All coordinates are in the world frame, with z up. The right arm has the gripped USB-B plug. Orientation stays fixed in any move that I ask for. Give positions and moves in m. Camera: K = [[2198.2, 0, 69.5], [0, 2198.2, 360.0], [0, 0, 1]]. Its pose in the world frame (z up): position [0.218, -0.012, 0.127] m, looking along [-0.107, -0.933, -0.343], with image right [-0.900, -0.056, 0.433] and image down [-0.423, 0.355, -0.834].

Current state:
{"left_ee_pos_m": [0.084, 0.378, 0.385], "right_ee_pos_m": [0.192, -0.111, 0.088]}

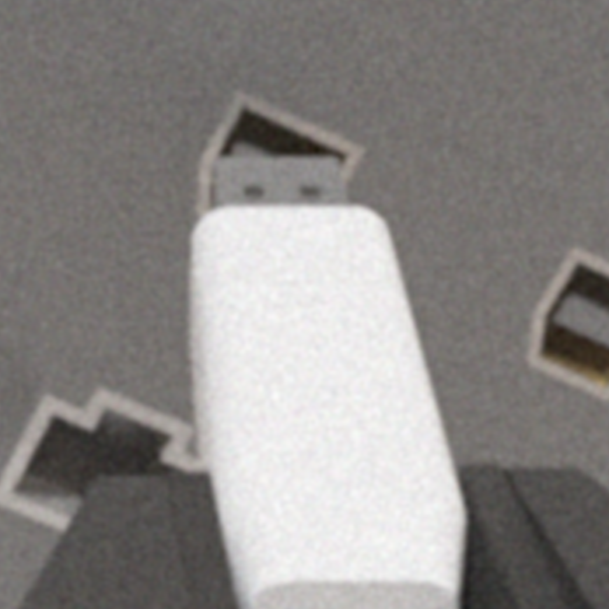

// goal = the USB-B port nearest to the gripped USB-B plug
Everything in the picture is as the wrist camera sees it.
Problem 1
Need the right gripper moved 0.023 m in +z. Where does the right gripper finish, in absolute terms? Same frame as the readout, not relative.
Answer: [0.192, -0.111, 0.111]
